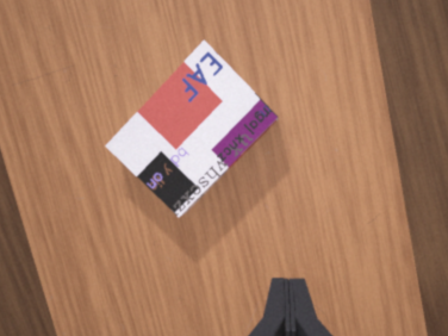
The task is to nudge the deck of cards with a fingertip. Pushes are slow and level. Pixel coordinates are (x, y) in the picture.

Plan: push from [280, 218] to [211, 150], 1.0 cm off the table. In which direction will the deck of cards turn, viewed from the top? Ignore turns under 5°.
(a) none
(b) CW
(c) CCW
a
